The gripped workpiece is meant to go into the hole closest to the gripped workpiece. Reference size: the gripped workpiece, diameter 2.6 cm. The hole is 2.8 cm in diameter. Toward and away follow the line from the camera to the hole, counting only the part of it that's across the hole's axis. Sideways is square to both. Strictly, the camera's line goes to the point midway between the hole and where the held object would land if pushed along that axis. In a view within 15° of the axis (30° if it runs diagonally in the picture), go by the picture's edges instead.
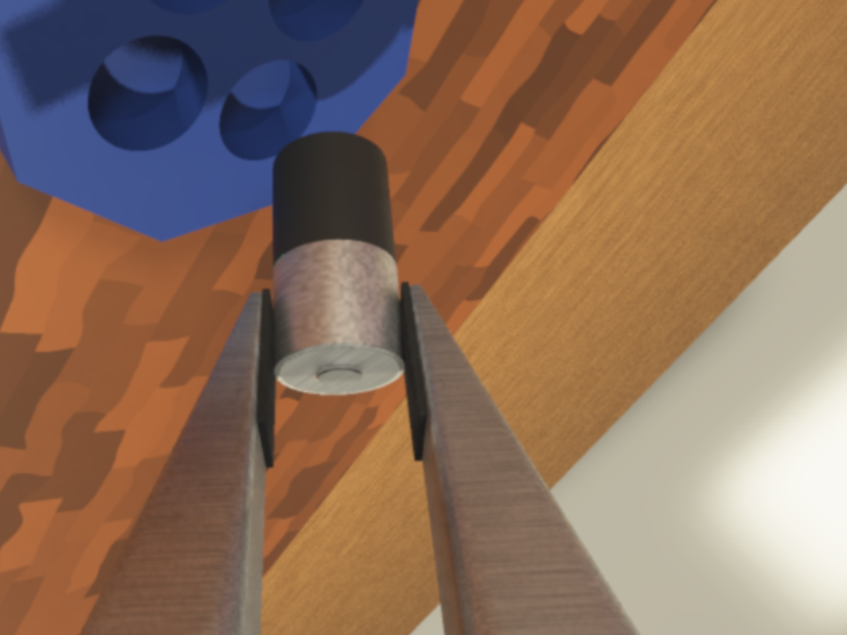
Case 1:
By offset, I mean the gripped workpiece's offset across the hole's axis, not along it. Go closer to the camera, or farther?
Farther.
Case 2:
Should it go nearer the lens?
No
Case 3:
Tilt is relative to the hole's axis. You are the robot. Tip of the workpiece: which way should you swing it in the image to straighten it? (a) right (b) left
b
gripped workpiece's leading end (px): [329, 168]
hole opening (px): [269, 112]
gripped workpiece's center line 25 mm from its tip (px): [334, 262]
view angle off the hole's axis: 44°
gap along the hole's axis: 28 mm
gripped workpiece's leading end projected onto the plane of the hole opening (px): [268, 105]
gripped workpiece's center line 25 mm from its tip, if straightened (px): [393, 234]
